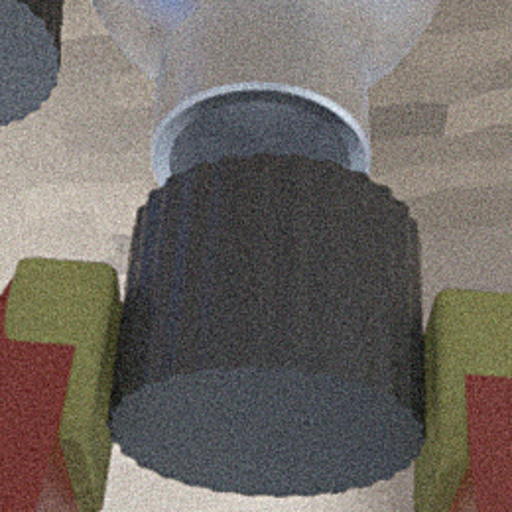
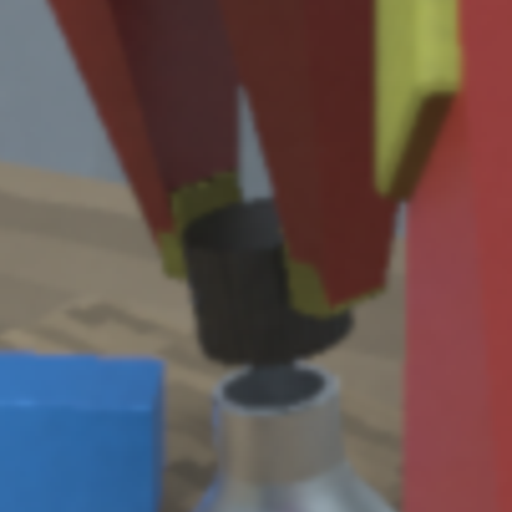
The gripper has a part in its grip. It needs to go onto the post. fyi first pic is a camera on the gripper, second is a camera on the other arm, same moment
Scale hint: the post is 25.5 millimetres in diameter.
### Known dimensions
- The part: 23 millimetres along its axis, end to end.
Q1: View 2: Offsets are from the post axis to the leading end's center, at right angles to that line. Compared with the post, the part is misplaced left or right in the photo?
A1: Right
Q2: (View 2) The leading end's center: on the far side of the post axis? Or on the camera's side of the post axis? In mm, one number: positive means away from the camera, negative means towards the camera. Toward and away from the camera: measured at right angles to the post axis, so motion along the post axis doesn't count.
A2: -1.3
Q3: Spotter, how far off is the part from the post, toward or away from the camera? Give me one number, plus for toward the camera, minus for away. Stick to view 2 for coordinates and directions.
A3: +1.3 mm
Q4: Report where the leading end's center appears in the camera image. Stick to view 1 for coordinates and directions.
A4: [276, 244]
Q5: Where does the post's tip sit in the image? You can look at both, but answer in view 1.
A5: [260, 168]
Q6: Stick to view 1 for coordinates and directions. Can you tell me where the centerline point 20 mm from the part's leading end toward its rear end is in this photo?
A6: [268, 410]
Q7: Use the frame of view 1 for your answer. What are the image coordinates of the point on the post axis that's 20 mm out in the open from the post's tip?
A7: [256, 311]
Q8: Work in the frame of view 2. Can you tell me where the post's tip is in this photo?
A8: [274, 386]
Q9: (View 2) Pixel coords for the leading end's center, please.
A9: [276, 334]
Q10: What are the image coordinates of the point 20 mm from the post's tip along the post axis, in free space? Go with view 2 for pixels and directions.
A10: [264, 290]
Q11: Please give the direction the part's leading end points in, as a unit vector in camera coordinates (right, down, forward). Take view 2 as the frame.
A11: [0.17, 0.98, 0.12]
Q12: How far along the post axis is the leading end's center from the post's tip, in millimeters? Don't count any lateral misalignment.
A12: 11.3 mm
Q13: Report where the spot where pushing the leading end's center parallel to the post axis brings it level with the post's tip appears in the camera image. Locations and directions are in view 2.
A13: [282, 388]
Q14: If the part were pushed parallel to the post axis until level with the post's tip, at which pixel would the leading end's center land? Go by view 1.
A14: [277, 166]
